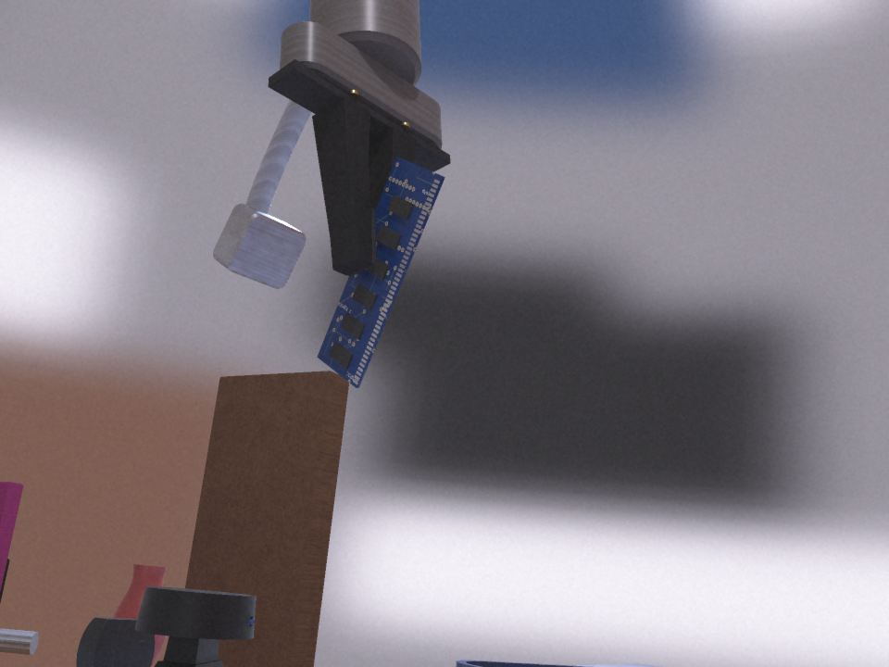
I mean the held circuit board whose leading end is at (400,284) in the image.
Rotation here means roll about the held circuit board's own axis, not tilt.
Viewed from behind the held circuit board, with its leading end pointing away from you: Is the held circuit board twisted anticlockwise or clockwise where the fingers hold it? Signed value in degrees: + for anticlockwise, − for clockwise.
-6
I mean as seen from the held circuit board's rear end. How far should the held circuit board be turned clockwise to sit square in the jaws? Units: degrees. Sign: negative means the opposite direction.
-6
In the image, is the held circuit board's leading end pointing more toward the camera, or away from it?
toward
